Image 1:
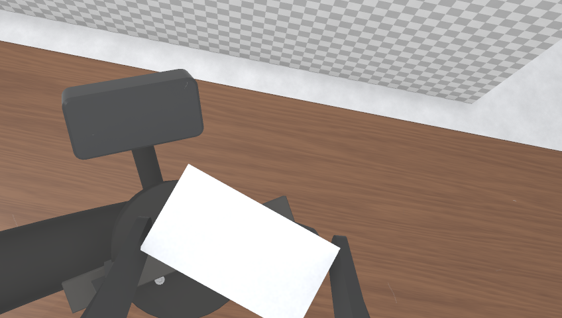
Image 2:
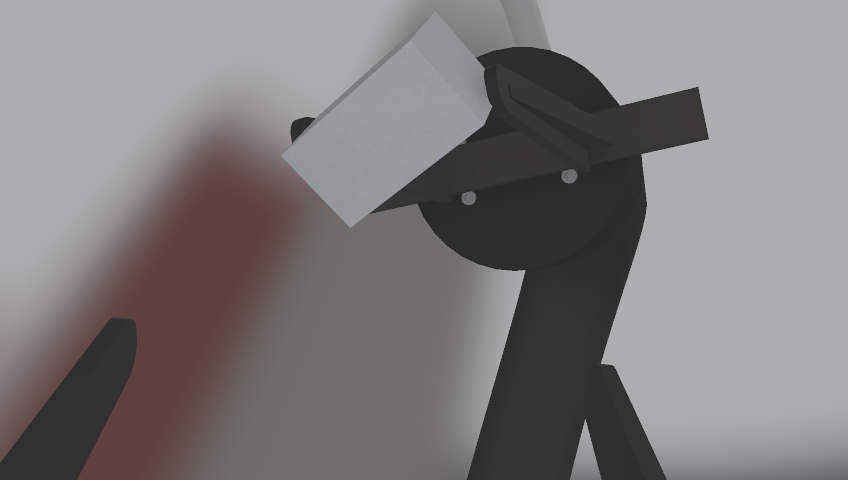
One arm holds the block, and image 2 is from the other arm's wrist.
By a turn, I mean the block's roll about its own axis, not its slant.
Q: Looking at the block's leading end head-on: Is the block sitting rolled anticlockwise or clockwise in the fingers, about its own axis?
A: Anticlockwise
